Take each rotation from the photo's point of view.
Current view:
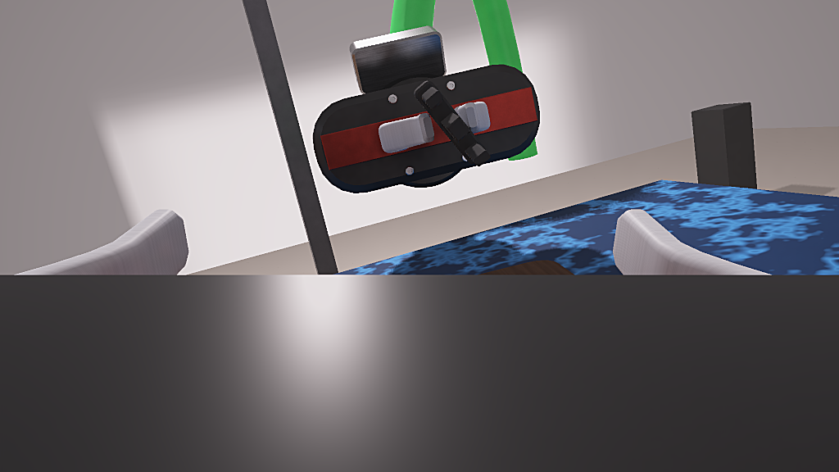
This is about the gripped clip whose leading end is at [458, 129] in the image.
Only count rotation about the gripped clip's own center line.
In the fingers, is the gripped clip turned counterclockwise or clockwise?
counterclockwise
